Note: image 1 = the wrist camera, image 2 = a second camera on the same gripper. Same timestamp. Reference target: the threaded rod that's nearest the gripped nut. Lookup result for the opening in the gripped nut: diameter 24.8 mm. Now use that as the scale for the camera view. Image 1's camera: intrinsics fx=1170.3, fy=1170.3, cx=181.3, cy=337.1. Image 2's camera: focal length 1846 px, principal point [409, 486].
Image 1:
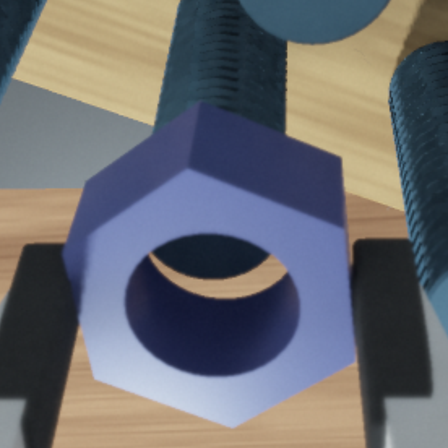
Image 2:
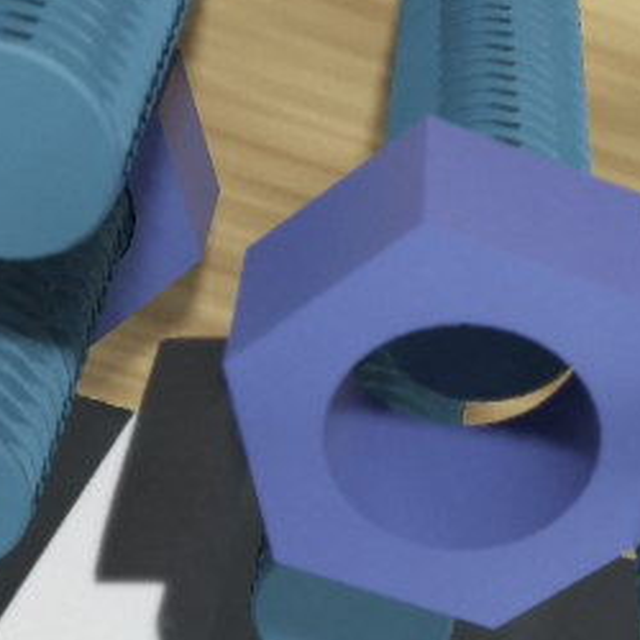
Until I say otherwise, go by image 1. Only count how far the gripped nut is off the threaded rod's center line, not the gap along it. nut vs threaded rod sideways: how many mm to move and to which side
2.0 mm, left
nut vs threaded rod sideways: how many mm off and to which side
2.0 mm, right
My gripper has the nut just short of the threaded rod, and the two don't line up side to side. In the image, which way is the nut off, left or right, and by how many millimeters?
Right, 2.0 mm
